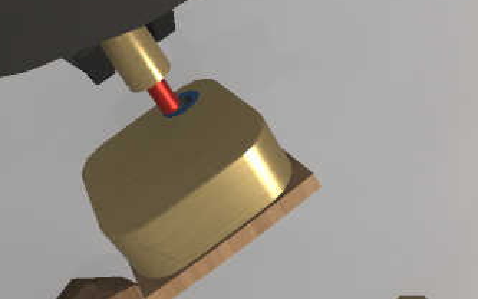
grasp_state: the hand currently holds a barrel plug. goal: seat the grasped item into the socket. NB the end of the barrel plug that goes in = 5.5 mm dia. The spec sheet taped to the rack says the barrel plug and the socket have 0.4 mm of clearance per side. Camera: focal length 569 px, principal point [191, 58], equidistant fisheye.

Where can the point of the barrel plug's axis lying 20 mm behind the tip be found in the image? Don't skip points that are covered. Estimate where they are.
[131, 49]

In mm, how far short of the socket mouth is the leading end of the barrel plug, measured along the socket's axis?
0.2 mm

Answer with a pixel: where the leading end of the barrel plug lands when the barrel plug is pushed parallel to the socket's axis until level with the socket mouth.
[172, 109]

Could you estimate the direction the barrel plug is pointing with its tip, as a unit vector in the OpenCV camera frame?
[0.50, 0.78, 0.37]

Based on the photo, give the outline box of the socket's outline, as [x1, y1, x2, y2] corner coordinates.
[170, 96, 191, 111]

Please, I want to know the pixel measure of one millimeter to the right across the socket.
3.8

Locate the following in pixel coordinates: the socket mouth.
[180, 103]

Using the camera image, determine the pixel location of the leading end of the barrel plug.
[172, 109]

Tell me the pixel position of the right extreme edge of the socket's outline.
[190, 97]

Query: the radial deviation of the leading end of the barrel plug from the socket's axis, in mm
2.6 mm
